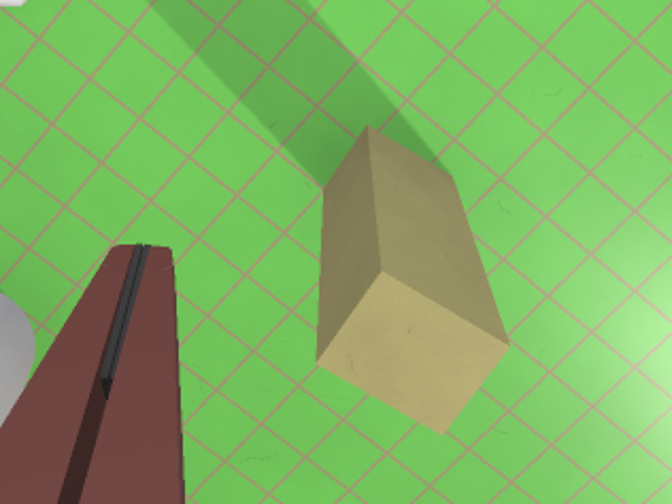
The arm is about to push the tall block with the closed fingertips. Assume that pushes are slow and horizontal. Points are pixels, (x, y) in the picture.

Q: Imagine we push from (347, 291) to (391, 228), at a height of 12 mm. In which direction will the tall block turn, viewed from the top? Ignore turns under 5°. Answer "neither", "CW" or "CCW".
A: CCW
